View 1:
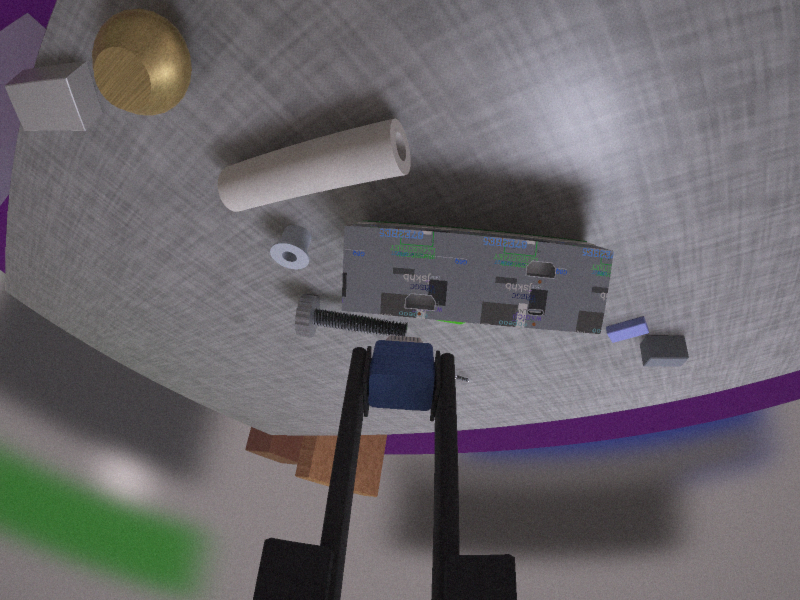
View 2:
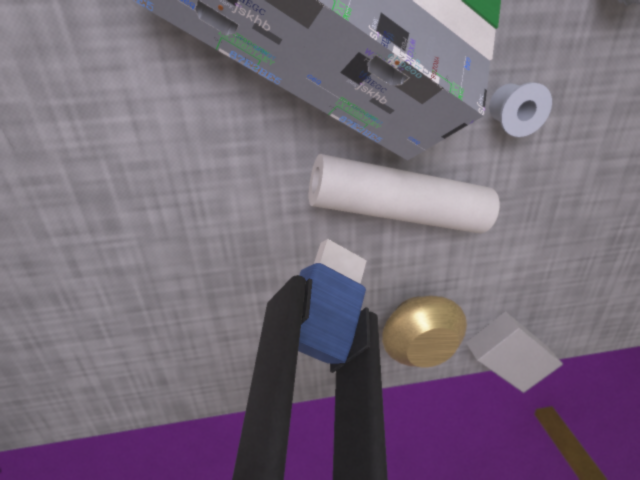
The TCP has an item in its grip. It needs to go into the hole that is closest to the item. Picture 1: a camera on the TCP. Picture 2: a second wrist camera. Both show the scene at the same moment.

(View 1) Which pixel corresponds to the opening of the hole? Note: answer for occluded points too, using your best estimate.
[420, 301]
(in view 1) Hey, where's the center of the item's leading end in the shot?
[404, 345]
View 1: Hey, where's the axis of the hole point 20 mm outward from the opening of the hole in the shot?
[417, 311]
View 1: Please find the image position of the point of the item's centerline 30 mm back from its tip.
[401, 386]
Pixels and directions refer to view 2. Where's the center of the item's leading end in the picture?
[341, 252]
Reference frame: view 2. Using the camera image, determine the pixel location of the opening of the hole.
[386, 72]
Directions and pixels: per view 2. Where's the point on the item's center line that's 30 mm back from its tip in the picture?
[315, 338]
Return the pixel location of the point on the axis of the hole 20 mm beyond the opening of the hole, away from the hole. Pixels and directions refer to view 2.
[376, 112]
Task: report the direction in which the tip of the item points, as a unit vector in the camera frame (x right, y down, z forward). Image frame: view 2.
[0.28, -0.85, 0.45]
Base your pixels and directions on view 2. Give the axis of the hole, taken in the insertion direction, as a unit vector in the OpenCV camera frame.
[0.24, -0.90, 0.36]
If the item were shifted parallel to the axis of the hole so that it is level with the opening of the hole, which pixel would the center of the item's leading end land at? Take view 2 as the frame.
[383, 75]
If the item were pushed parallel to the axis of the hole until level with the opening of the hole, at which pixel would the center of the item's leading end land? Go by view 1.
[420, 298]
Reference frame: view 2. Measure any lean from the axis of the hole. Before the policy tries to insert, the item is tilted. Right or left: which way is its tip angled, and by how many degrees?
Right, 3 degrees
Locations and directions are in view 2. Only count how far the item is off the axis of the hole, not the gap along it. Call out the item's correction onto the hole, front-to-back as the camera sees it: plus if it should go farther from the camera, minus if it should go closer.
-2 mm
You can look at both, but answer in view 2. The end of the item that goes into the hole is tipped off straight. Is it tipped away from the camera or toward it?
away
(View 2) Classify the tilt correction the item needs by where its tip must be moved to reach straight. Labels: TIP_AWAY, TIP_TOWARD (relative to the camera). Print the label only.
TIP_TOWARD
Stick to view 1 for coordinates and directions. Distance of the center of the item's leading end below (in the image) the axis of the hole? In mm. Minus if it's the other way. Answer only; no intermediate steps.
-2
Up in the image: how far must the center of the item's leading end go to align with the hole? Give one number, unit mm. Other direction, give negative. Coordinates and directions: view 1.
-2
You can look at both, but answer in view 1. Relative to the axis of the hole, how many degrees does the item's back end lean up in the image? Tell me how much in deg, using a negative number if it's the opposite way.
-4
